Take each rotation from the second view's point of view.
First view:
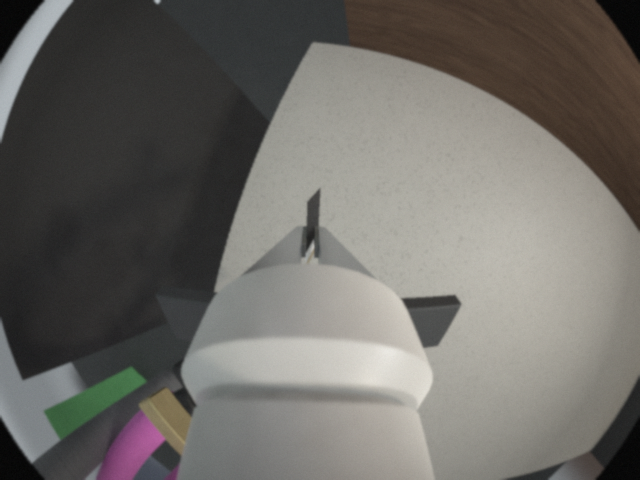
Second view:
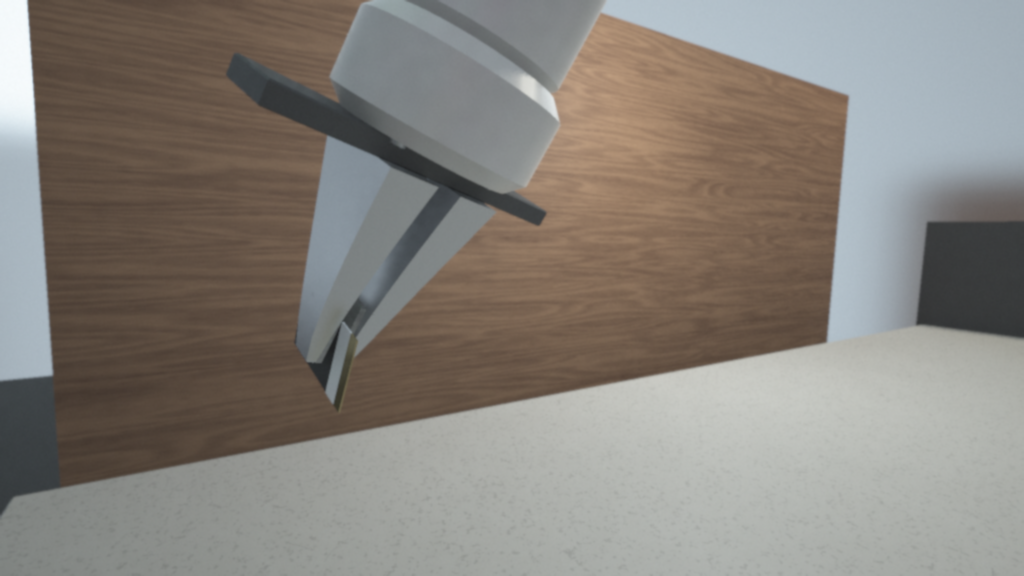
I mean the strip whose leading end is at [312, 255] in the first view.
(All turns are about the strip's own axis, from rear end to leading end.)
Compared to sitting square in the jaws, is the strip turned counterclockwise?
yes

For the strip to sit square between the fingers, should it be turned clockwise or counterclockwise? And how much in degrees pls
clockwise, 14°

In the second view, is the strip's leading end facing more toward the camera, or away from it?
toward
